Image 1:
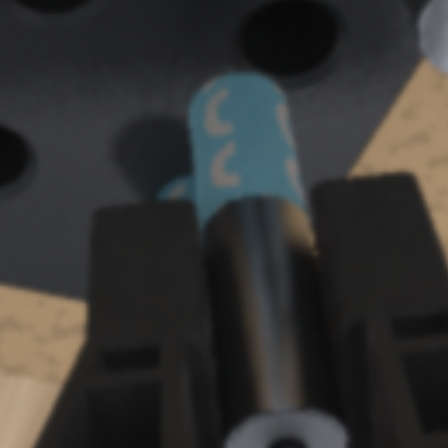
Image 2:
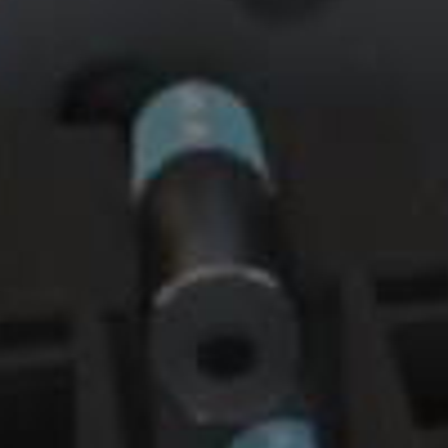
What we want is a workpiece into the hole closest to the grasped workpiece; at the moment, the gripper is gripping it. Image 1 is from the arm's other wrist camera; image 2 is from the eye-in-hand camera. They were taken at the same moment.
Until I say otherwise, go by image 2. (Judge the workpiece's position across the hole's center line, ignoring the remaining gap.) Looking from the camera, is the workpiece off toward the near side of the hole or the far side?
Near side

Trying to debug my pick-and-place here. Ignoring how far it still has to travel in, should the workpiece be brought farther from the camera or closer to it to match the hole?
Farther

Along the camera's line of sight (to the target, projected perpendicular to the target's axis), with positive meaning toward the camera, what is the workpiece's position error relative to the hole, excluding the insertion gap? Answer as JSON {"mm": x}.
{"mm": 0.9}

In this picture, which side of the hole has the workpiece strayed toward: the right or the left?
It has strayed toward the right.
